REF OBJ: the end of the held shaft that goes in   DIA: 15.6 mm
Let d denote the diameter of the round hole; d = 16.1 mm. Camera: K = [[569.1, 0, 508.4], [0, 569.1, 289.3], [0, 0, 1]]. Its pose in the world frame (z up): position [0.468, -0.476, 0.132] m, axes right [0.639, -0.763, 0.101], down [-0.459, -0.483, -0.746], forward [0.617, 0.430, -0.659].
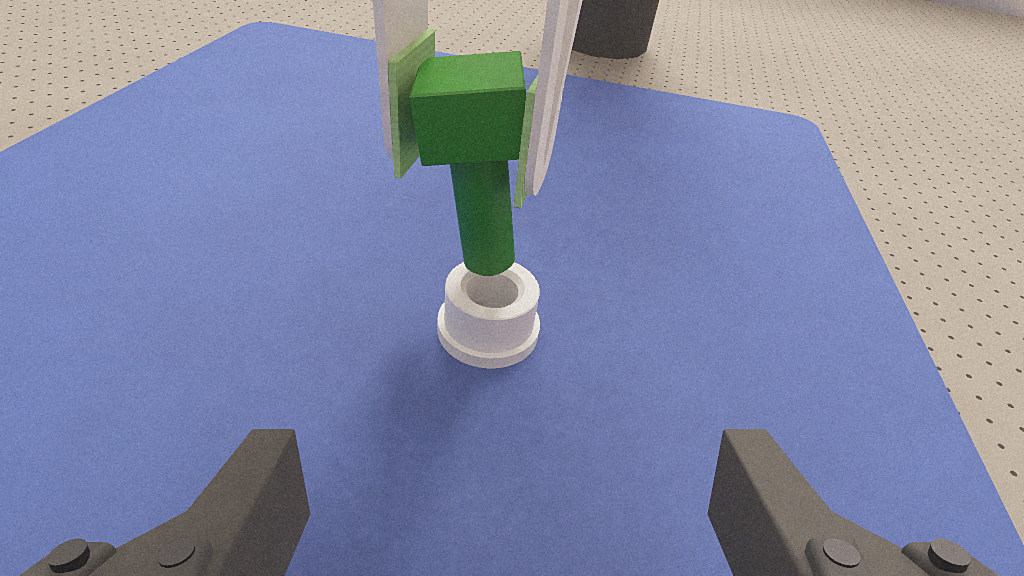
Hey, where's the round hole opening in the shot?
(492, 285)
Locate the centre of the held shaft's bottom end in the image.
(489, 264)
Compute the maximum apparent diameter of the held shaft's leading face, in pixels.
39 px
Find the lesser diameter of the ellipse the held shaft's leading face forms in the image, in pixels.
23 px
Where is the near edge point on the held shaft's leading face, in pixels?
(488, 276)
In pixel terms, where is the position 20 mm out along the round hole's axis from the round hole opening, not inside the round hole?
(498, 232)
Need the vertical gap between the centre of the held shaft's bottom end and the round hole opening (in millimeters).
3.7 mm
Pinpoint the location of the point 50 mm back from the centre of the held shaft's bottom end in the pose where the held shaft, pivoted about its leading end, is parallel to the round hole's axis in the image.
(505, 107)
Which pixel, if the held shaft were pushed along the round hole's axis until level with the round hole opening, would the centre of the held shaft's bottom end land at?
(489, 273)
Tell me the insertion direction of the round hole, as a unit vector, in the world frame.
[0.00, 0.00, -1.00]
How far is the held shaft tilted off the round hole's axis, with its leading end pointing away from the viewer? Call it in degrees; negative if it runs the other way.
-1
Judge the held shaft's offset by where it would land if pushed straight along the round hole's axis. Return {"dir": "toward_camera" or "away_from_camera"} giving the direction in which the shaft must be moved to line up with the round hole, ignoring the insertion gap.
{"dir": "toward_camera"}
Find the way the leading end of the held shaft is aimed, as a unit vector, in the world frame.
[0.08, -0.15, -0.99]
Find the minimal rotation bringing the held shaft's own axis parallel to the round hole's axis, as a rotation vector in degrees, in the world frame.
[8, 5, 0]
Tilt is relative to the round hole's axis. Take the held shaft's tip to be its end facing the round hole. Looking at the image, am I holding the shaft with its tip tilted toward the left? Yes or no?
No
